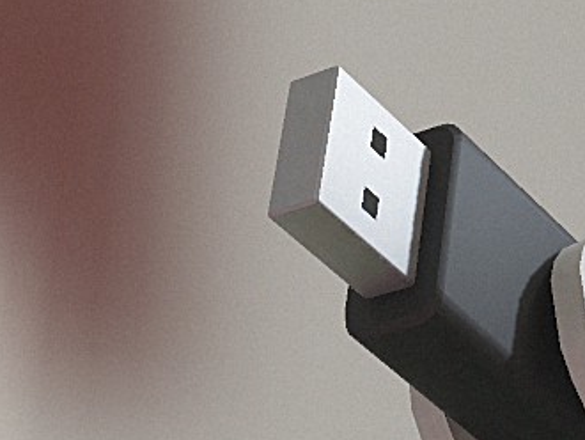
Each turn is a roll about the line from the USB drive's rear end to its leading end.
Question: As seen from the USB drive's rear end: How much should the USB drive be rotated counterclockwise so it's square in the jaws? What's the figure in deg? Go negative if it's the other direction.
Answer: -10
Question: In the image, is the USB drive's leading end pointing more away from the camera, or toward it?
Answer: toward
